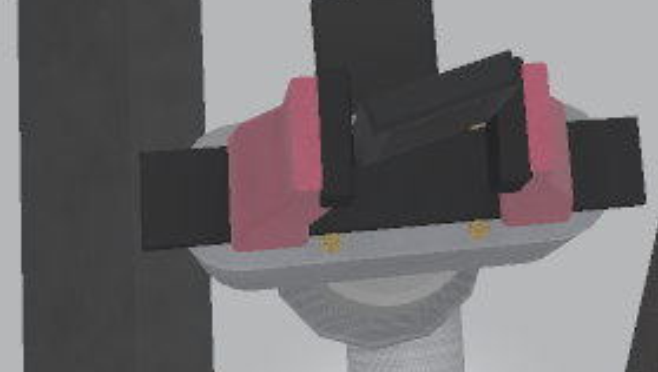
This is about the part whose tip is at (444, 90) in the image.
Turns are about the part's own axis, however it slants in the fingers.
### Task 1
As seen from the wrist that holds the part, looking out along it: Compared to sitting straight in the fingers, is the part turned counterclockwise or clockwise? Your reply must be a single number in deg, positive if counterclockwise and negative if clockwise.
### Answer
-16

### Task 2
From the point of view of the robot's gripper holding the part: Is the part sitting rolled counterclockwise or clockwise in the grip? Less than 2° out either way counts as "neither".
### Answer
clockwise

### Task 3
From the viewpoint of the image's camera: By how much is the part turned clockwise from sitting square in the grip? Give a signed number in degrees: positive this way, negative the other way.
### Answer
-16

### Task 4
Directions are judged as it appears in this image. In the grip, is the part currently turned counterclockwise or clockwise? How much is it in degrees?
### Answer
16° counterclockwise
